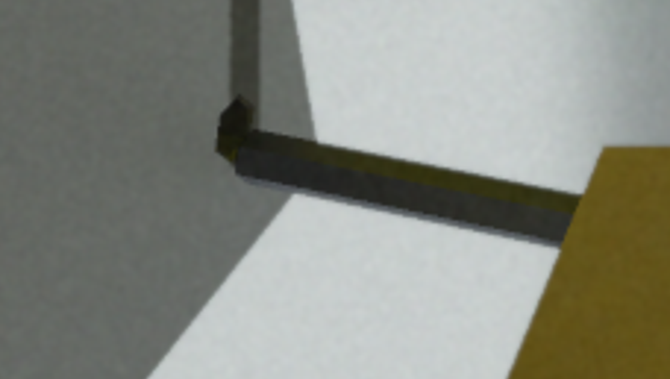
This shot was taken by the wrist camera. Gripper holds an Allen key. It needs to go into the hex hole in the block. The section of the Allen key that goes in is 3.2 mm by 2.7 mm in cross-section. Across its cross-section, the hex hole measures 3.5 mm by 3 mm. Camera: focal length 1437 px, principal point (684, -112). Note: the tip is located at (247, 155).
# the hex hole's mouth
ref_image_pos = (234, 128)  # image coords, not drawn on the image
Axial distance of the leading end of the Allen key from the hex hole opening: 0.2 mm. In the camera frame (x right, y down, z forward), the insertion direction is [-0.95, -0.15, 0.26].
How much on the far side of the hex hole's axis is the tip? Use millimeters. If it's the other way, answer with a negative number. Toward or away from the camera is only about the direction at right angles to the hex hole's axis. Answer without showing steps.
2

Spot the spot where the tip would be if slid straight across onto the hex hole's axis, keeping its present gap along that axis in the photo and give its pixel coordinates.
(237, 129)

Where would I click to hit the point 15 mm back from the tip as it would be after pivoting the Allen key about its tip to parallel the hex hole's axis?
(491, 209)

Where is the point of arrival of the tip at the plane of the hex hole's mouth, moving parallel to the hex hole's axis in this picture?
(245, 155)

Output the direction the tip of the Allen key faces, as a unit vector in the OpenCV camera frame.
[-0.96, -0.14, 0.24]

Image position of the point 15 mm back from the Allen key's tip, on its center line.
(493, 206)

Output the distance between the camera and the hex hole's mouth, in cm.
8.5 cm
